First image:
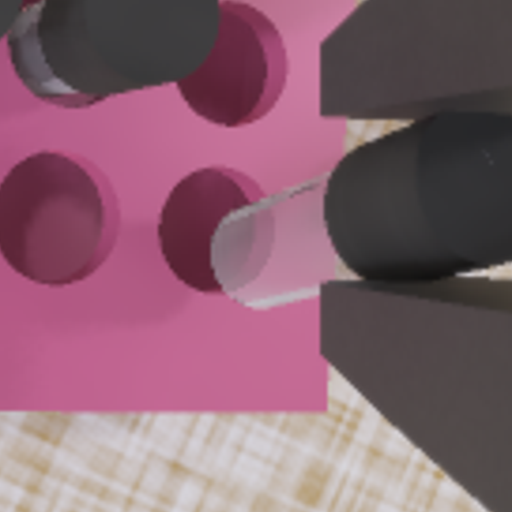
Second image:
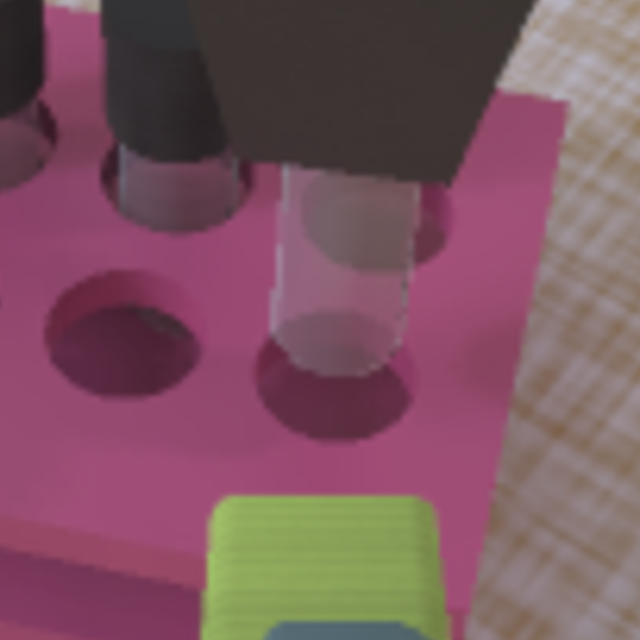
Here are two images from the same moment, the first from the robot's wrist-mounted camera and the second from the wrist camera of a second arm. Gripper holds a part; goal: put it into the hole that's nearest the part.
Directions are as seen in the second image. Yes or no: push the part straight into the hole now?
No. Tilt the part's tail end 10.3 degrees to the near side, pivoting on its tip. Shift the part 2.7 mm to the far side. Then slide it straight in.
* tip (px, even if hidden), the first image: (254, 257)
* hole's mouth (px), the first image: (218, 230)
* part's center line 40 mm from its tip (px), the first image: (478, 185)
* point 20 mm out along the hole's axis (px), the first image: (305, 234)
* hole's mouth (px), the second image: (335, 374)
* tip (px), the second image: (336, 336)
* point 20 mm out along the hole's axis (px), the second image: (349, 227)
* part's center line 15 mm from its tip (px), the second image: (350, 195)
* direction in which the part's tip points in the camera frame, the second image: [-0.07, 0.73, 0.68]
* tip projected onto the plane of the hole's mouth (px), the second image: (330, 399)
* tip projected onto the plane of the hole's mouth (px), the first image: (217, 254)
